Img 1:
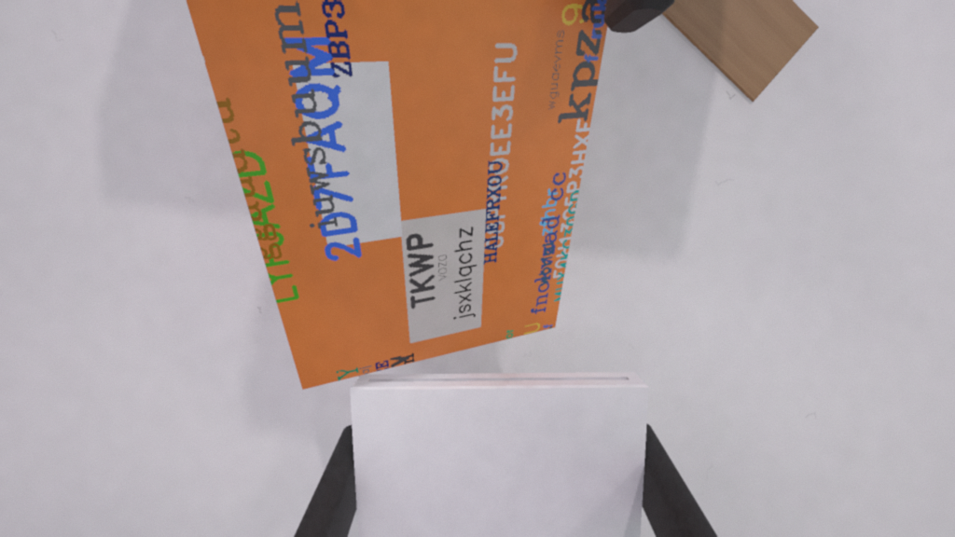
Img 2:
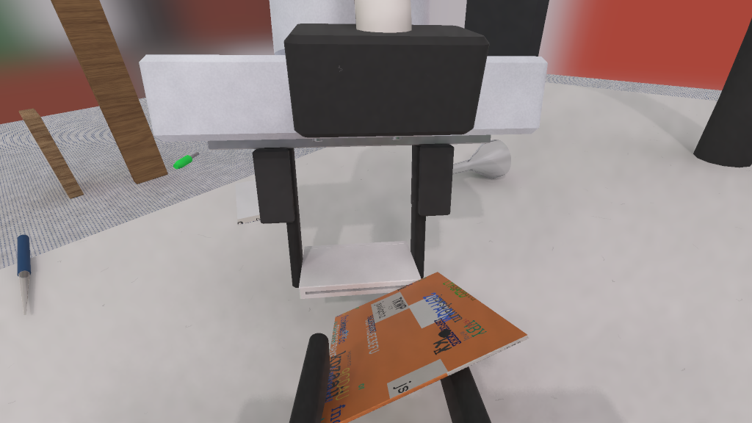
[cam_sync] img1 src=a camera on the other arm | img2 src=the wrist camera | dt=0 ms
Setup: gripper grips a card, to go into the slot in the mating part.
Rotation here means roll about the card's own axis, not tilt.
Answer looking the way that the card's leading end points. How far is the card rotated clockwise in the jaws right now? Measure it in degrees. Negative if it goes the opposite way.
-22
